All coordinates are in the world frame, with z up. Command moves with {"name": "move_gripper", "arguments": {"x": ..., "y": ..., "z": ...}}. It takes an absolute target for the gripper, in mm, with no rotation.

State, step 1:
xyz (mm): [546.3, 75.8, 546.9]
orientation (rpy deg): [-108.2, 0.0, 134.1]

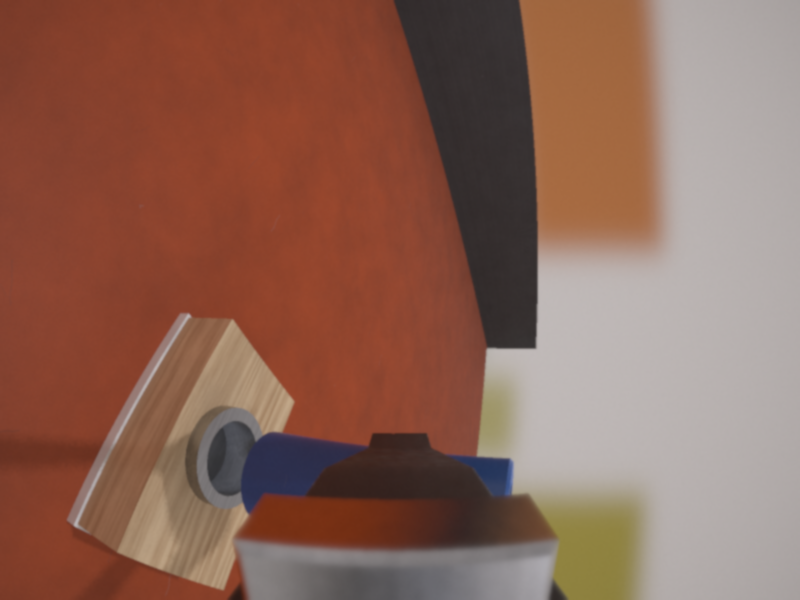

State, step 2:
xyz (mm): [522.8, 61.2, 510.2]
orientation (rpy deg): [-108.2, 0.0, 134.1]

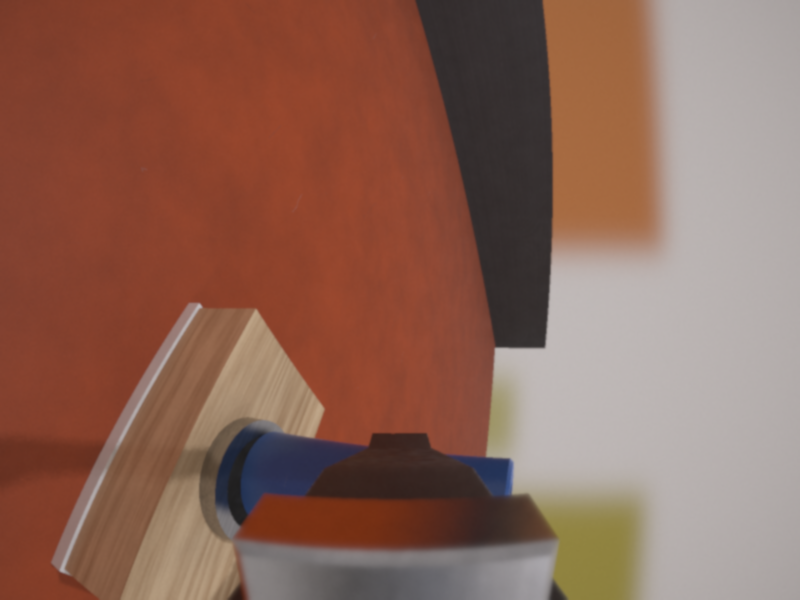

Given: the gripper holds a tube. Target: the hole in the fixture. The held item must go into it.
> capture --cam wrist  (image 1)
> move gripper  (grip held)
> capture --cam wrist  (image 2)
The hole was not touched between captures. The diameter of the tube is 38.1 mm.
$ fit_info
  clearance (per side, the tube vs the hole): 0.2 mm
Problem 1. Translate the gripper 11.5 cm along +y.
{"name": "move_gripper", "arguments": {"x": 522.8, "y": 176.2, "z": 510.2}}
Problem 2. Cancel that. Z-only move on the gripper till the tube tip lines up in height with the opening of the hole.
{"name": "move_gripper", "arguments": {"x": 522.8, "y": 61.2, "z": 508.3}}
